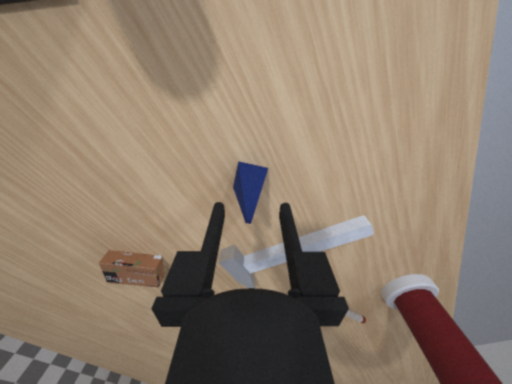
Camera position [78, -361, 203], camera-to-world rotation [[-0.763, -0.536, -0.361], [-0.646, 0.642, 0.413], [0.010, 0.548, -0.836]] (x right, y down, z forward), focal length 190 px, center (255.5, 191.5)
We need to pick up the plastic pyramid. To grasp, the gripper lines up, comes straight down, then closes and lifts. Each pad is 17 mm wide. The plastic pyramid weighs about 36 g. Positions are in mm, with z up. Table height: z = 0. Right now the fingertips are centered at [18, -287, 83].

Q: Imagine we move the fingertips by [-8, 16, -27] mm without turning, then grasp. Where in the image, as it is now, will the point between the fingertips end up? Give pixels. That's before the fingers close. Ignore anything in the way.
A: [248, 206]

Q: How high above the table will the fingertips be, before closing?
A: 56 mm

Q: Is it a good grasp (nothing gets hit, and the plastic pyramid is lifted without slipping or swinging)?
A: Yes
